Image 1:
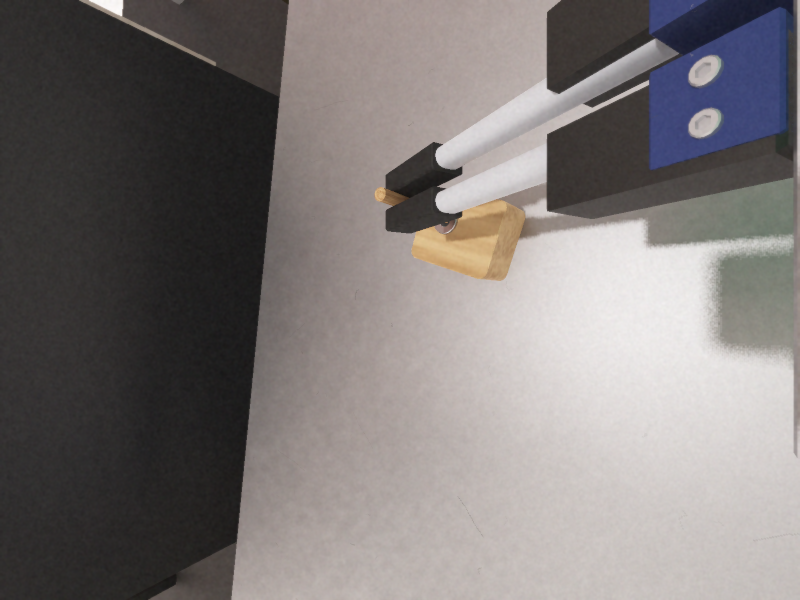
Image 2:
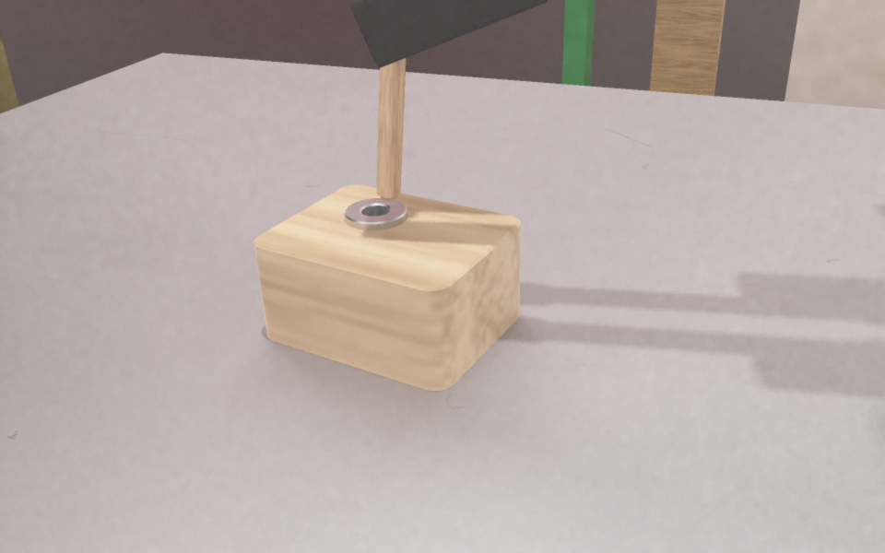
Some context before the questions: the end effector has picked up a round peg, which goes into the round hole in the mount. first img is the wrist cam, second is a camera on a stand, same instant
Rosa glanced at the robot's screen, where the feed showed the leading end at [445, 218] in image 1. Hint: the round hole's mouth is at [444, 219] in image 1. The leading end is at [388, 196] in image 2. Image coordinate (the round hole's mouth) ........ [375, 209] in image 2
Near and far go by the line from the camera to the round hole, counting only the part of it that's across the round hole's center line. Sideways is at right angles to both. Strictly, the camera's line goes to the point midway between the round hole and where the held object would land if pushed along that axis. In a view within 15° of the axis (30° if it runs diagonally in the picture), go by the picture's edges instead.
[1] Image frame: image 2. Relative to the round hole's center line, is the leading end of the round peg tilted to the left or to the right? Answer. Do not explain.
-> Left
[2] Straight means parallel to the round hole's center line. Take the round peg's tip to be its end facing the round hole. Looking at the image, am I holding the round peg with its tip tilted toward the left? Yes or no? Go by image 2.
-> Yes
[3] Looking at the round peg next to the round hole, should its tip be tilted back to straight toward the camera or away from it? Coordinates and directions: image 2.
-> Its tip should be tilted back toward the camera.
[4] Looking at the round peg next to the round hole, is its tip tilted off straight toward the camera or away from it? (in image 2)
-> Its tip is tilted off away from the camera.
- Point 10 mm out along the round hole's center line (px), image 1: [434, 216]
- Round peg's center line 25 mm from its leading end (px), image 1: [422, 209]
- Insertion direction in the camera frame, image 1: [0.64, 0.00, 0.77]
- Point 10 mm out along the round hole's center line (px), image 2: [372, 170]
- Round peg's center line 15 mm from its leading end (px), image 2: [390, 136]
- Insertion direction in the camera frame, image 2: [0.03, 0.88, 0.47]
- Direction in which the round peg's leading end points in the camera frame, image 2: [-0.06, 0.86, 0.50]
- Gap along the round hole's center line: 3.7 mm
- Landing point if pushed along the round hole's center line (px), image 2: [389, 210]
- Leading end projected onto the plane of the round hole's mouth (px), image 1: [449, 219]
